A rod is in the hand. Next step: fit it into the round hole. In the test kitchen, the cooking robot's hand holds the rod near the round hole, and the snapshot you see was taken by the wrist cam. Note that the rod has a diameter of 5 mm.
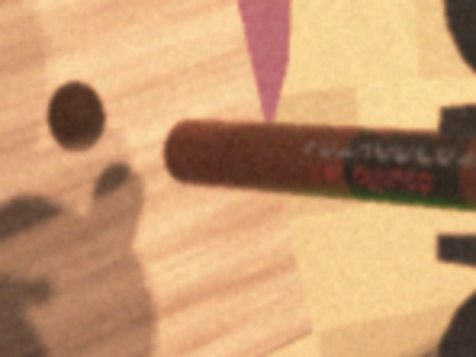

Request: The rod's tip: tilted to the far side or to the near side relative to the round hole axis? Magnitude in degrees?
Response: Far side, 2.6 deg
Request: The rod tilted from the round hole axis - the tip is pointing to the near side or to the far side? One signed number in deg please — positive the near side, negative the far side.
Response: -2.6
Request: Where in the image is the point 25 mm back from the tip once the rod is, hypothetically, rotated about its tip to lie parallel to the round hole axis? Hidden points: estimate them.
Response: (443, 137)
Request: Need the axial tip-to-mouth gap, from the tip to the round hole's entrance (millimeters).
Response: 7 mm
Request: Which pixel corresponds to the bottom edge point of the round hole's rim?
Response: (79, 153)
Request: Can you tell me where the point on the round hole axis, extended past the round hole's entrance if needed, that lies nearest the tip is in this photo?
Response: (131, 112)
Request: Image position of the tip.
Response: (185, 151)
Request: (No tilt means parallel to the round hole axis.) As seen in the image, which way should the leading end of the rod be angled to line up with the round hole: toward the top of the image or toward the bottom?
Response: bottom
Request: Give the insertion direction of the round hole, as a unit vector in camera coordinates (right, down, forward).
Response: [-0.66, 0.02, 0.75]
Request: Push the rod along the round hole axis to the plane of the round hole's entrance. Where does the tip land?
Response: (130, 154)
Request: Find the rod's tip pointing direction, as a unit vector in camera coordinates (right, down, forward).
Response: [-0.63, -0.06, 0.77]
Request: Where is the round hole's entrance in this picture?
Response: (76, 116)
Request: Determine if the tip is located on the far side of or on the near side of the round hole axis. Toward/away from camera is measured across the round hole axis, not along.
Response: Far side
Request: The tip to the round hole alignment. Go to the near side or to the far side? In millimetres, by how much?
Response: Near side, 5 mm
